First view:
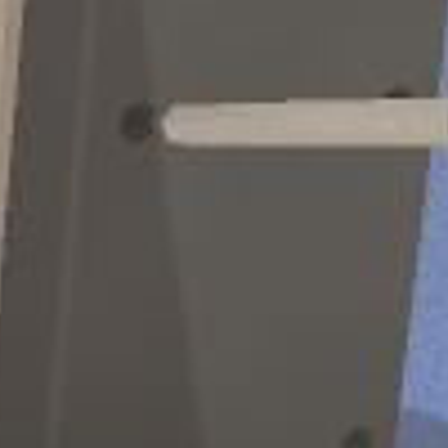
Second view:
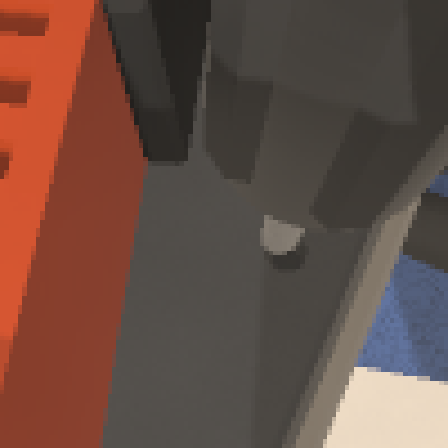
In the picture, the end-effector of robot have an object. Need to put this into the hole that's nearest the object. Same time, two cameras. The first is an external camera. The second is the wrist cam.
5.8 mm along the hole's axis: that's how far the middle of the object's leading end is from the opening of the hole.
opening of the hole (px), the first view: [138, 122]
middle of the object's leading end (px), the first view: [177, 125]
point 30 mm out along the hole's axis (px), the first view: [327, 171]
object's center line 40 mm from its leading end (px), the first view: [390, 122]
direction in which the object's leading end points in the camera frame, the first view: [-0.42, -0.09, 0.90]
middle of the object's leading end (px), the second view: [278, 238]
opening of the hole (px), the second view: [286, 253]
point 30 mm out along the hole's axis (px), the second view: [276, 149]
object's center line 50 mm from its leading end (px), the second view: [314, 149]
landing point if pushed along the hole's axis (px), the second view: [280, 255]
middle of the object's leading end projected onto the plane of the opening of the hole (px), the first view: [142, 116]

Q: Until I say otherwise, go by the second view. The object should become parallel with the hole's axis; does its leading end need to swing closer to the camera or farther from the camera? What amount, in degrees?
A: closer, 14°

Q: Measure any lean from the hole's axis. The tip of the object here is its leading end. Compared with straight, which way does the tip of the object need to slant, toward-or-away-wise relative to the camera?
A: Toward the camera

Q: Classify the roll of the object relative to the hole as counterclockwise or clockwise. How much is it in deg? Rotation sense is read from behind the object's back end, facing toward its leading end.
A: Unclear from this view: probably between 4° counterclockwise and 33° counterclockwise. A closer look or another angle would help.

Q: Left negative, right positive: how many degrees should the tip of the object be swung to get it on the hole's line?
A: 5°
